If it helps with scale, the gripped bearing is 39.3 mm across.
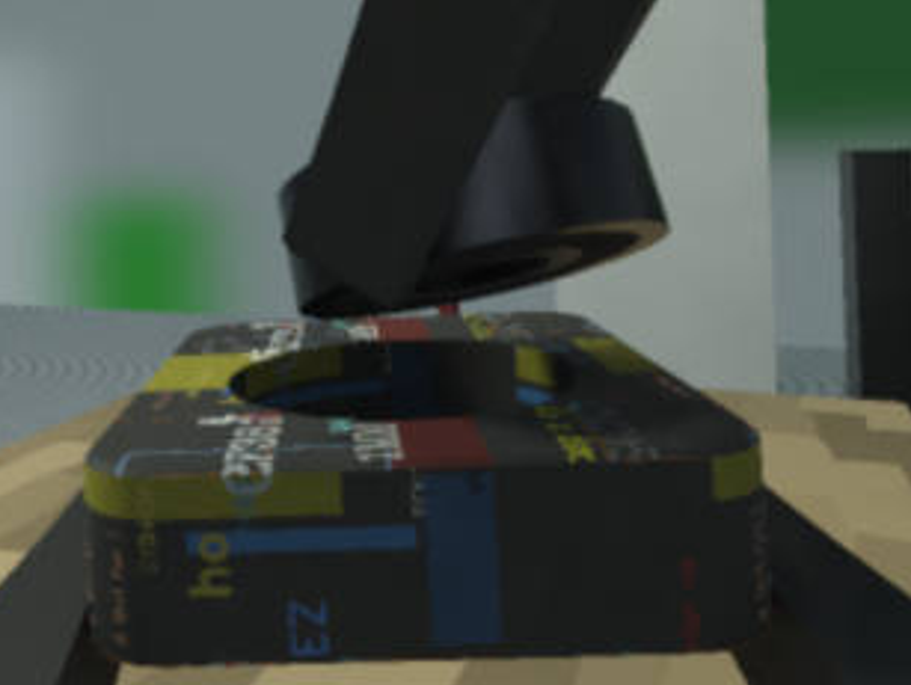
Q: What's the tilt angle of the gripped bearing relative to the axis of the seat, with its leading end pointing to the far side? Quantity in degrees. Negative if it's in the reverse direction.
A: -16
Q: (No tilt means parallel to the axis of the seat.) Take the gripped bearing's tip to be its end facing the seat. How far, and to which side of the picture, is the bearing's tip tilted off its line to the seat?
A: 10° to the right
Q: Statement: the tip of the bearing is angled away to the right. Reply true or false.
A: true
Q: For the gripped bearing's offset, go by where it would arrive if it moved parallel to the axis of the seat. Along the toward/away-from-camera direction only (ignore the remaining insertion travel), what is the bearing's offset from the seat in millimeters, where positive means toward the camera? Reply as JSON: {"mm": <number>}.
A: {"mm": 6.7}
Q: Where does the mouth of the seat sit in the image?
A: (401, 372)
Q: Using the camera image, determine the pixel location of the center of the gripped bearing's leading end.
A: (480, 276)
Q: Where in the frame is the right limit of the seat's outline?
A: (580, 369)
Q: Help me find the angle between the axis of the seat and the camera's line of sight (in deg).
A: 77
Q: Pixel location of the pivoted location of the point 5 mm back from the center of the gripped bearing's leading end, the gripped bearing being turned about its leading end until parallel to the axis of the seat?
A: (477, 229)
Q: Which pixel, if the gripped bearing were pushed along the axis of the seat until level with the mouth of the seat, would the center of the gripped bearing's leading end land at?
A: (486, 385)
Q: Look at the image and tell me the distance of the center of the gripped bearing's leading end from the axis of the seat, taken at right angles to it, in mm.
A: 11.3
